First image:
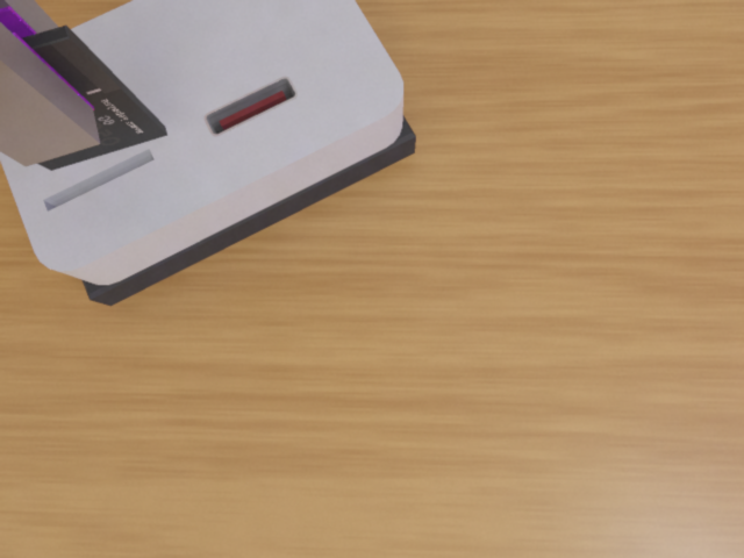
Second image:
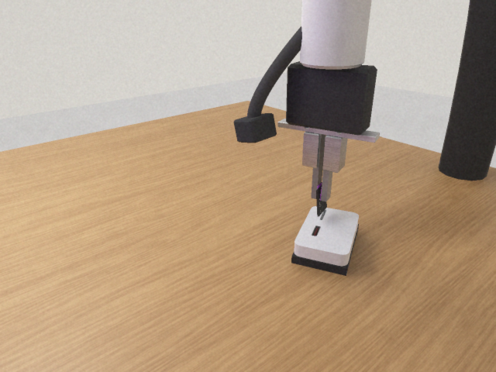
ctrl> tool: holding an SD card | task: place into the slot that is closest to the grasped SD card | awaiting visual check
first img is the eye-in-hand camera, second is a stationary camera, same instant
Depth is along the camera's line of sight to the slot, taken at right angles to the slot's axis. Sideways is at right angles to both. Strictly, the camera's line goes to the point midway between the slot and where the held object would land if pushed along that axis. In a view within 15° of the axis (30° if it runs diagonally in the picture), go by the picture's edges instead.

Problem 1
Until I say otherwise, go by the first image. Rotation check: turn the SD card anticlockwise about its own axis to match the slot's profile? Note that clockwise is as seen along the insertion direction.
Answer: yes
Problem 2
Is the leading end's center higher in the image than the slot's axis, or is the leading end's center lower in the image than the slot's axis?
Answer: higher
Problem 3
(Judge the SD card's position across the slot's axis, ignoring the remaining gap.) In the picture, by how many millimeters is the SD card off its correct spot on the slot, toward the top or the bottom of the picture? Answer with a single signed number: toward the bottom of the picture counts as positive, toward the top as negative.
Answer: -6 mm
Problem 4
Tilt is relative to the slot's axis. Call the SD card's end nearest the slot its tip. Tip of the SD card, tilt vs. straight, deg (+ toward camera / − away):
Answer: -6°
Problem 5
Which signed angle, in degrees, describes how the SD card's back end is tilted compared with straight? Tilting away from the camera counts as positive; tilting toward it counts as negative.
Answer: -6°
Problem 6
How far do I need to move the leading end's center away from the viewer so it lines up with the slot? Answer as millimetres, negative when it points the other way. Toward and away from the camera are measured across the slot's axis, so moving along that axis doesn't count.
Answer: 3
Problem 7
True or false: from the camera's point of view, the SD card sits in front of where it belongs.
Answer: True
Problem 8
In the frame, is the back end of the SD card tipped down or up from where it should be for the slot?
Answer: down
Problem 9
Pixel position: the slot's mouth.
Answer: (98, 179)
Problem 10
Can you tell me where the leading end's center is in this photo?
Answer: (109, 148)
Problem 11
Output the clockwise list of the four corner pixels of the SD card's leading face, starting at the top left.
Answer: (49, 161), (165, 126), (168, 135), (51, 171)
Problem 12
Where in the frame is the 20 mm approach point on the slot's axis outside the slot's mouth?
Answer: (30, 131)
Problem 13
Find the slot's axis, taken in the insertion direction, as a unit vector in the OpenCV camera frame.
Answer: [0.04, 0.22, 0.98]
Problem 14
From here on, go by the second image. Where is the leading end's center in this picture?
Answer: (322, 211)
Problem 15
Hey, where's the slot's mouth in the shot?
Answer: (323, 214)
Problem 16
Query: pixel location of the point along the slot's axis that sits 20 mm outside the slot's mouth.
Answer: (324, 199)
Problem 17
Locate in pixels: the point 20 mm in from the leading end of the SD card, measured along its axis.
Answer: (321, 196)
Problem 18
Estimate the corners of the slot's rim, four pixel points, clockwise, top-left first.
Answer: (324, 209), (326, 209), (322, 220), (319, 219)
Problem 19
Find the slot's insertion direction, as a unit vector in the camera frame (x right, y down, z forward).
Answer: [0.02, 0.90, 0.44]
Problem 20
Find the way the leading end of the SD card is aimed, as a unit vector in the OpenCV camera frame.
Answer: [0.12, 0.91, 0.40]
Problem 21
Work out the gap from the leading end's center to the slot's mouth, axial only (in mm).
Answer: 8
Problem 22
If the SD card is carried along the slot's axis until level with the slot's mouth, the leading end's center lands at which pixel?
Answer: (321, 217)
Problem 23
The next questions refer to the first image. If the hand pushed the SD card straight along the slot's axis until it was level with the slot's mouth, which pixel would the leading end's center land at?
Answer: (129, 165)
